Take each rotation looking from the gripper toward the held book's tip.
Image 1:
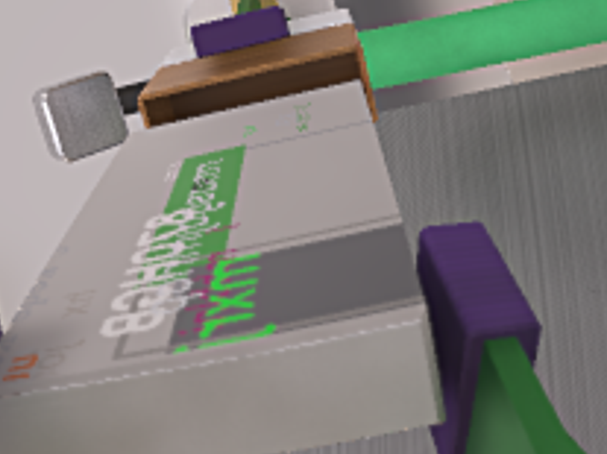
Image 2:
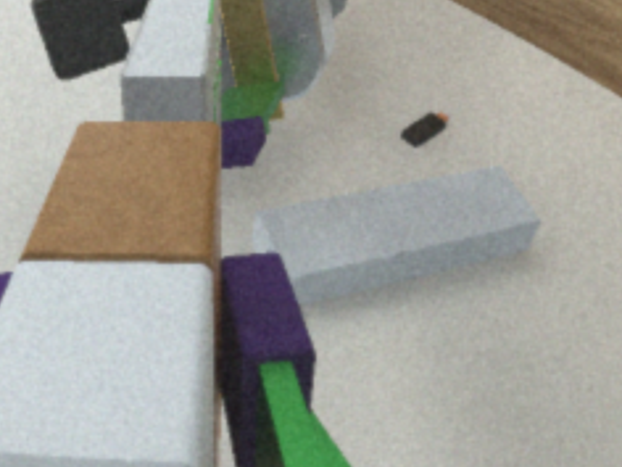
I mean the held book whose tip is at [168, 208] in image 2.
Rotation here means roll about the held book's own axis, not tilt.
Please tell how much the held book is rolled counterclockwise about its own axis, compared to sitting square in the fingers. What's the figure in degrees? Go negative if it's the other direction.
11

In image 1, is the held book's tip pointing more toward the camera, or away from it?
away

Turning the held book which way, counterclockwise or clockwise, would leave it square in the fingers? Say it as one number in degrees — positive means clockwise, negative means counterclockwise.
11
